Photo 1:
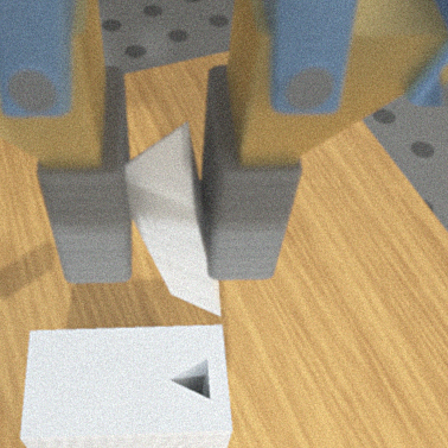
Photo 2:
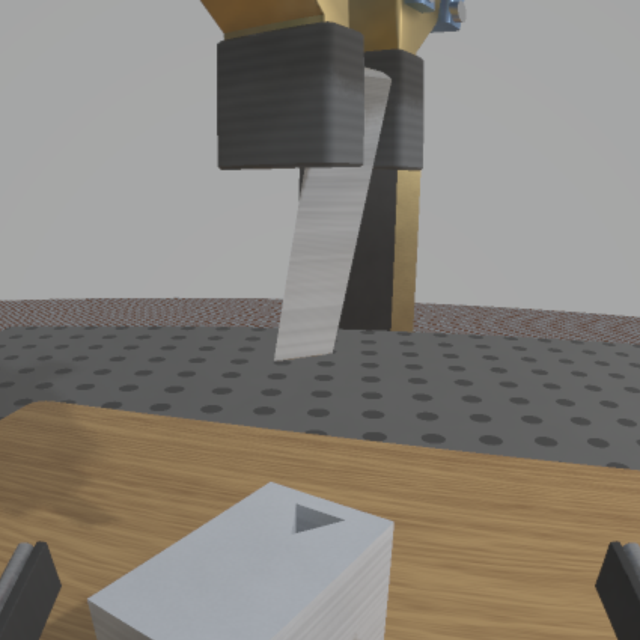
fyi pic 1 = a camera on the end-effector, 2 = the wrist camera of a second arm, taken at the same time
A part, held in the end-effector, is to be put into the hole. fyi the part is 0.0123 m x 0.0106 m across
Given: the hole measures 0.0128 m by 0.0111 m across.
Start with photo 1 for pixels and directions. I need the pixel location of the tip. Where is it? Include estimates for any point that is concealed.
x=203, y=292

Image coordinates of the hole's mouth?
x=195, y=379

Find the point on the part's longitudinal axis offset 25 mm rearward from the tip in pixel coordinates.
x=190, y=251

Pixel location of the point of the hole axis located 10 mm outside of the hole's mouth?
x=197, y=362

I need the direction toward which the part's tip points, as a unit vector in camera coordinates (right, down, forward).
[0.14, 0.18, 0.97]

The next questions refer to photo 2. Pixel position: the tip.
x=295, y=349

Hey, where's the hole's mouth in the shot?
x=311, y=519

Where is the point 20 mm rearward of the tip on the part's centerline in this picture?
x=312, y=257

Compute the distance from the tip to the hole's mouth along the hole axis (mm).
37

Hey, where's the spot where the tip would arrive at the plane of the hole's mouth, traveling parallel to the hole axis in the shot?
x=296, y=513

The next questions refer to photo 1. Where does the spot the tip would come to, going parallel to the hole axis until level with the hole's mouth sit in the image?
x=195, y=366

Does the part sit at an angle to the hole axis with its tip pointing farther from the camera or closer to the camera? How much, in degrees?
18.3° farther

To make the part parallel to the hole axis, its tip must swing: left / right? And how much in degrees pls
7.1° left

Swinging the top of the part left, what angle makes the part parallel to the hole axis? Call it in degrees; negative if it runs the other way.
-7.1

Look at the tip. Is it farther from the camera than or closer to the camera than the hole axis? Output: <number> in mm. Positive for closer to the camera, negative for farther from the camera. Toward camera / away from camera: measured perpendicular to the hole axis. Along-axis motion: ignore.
-4

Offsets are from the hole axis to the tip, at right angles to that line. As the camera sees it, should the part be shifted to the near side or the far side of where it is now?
the near side

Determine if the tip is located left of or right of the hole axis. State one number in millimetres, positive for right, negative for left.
0

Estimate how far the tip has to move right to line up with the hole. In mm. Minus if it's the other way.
0

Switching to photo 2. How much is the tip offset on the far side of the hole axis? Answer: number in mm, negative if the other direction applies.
2

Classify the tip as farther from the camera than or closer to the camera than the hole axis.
farther
